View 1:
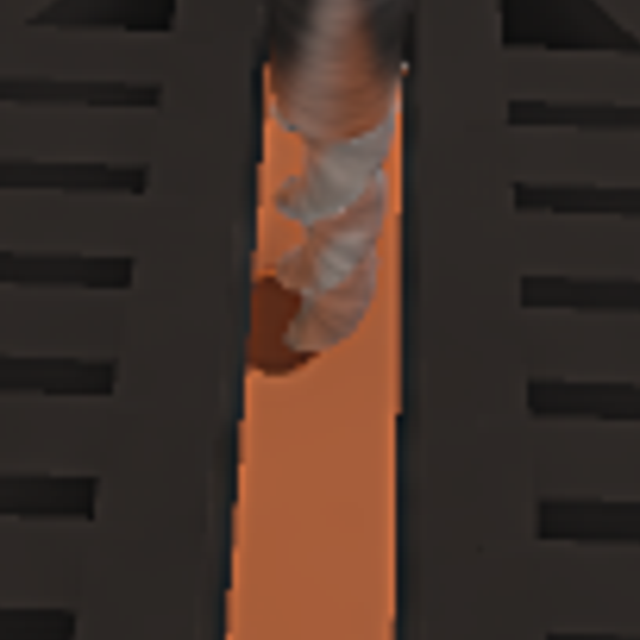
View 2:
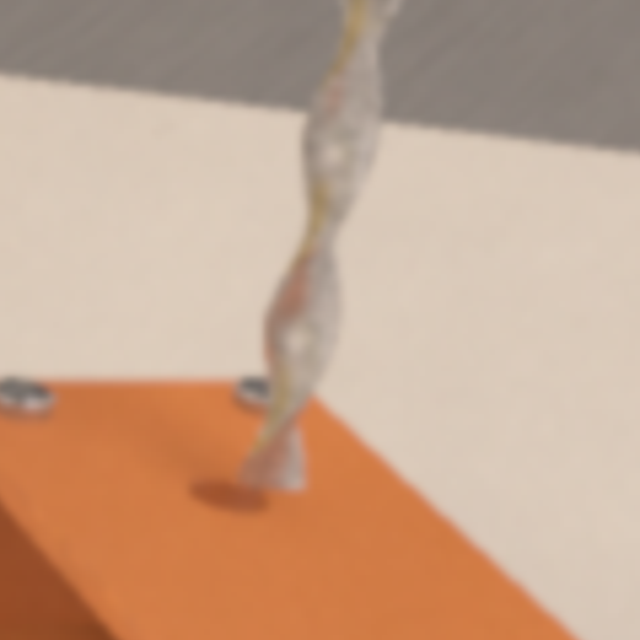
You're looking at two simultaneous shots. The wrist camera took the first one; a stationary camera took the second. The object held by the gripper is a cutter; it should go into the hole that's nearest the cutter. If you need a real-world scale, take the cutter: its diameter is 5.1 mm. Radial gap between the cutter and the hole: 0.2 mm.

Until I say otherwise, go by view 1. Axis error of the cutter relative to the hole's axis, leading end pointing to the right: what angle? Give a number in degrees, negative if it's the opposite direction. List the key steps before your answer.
Leading end at (324, 316)
30 mm back along its center line: (332, 149)
If it were straight, that would be at (356, 216)
The difference has a component of 23.7 px to the left
At about 23.83 px/mm, that's 23.7 / 23.83 = 1.0 mm
Its back end leans asin(1.0 / 30) = 2° that way, so its leading end points to the right
So: 2
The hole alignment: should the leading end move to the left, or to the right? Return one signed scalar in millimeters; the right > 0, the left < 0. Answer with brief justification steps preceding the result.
Leading end at (324, 316), hole at (275, 321)
Gap along the axis ≈ 1.8 mm
Pushed straight in, it lands at (323, 320)
Its miss has a component of 47.8 px to the right
Scale that way ≈ 18.61 px/mm
Offset = 47.8 / 18.61 = 2.6 mm
So: -2.6
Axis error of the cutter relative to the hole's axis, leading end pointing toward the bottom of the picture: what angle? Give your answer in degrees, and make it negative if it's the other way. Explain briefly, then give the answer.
Leading end at (324, 316)
30 mm back along its center line: (332, 149)
If it were straight, that would be at (356, 216)
The difference has a component of 67.5 px toward the top of the picture
At about 23.66 px/mm, that's 67.5 / 23.66 = 2.9 mm
Its back end leans asin(2.9 / 30) = 6° that way, so its leading end points toward the bottom of the picture
So: 6
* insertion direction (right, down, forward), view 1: [-0.05, 0.32, 0.95]
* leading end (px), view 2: (269, 483)
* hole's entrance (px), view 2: (230, 495)
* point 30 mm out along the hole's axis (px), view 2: (315, 75)
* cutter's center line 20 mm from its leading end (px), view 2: (328, 197)
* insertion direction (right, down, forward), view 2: [-0.13, 0.89, 0.44]
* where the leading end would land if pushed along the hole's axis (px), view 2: (264, 506)
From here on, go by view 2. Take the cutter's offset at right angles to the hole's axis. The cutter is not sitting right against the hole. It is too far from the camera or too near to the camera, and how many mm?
Too near to the camera, by 0.8 mm.
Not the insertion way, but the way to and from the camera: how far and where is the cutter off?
0.8 mm too close to the camera
